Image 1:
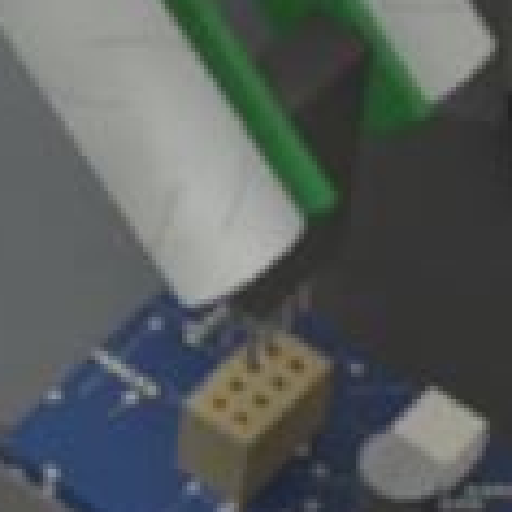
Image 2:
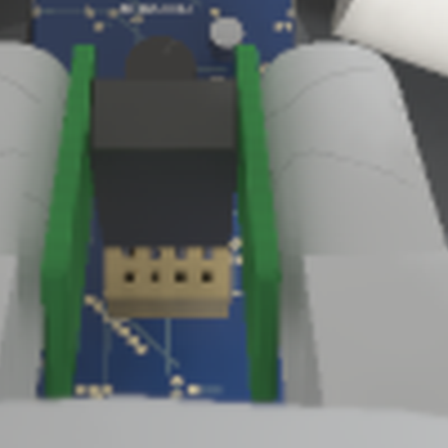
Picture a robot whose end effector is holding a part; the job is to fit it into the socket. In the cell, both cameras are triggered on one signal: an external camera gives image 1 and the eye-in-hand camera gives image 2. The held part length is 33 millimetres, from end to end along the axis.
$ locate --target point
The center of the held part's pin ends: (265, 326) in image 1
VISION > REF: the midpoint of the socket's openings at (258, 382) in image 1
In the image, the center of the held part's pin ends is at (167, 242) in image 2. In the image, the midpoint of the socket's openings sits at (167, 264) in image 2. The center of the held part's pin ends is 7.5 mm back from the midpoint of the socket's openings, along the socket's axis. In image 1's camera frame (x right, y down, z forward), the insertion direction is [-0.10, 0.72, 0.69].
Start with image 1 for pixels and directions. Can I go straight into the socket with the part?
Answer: Yes. It's lined up and straight, so slide it straight in.
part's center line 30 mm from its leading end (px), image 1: (300, 86)
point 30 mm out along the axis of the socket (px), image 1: (291, 149)
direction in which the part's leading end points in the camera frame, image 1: [-0.10, 0.72, 0.68]
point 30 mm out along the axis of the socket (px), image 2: (165, 163)
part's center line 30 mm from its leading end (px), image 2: (164, 130)
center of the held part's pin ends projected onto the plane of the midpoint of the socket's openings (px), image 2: (168, 263)
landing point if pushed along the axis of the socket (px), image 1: (257, 383)

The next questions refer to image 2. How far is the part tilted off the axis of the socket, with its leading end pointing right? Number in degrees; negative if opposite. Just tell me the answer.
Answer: +0.1
